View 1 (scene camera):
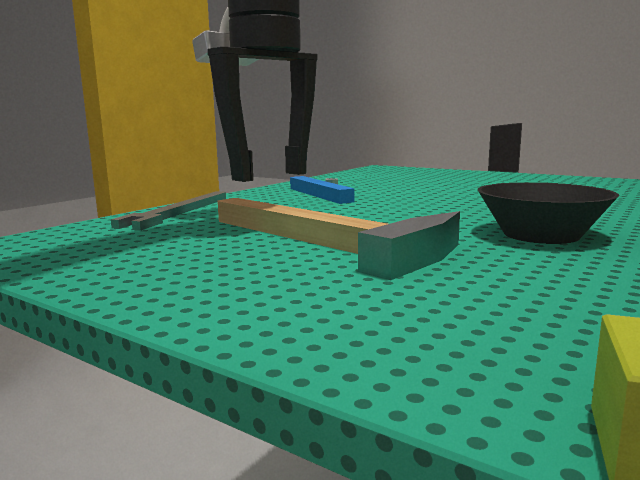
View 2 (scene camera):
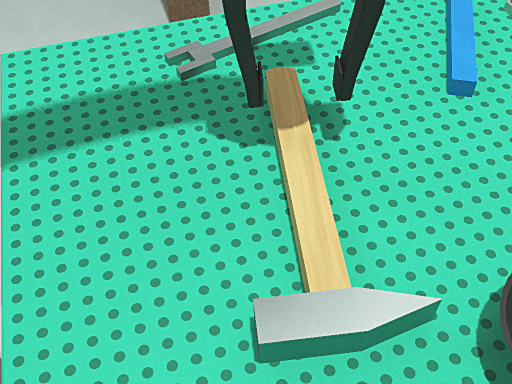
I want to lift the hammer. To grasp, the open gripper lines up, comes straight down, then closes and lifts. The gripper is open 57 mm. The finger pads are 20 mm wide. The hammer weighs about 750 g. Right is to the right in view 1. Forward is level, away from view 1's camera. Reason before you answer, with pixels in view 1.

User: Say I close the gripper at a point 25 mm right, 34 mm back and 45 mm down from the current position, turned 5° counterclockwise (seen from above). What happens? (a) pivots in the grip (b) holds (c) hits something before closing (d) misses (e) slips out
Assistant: Open fingertips: (273, 233) and (314, 223)
Their height above the table: 7 mm
Way in: clear.
The fingers overlap it by 15 mm from their tips.
Width at the pads: 27 mm
Once gripped, the pads press on it head-on.
Weight: about 750 g
Center of mass: (396, 240), 120 mm horizontally from the middle of where it's gripped
That's more twist than the pads can resist.
Answer: a
